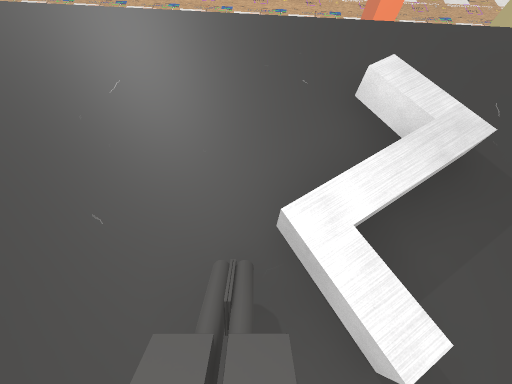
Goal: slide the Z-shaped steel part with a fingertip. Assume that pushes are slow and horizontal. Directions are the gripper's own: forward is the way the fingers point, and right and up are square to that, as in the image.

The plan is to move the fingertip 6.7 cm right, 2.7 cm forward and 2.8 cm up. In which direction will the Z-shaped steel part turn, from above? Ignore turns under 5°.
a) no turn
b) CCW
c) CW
a

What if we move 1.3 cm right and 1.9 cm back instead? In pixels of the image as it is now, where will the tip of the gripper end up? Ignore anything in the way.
(259, 300)
